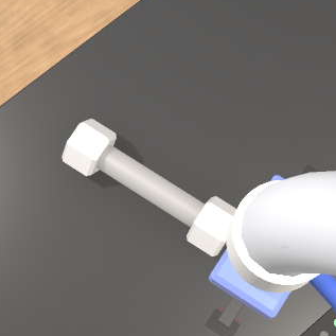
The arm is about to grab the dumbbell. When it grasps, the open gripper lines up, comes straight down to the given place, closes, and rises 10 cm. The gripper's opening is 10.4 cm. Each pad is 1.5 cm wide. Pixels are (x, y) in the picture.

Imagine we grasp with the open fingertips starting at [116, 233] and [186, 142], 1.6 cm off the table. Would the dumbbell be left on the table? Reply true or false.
false
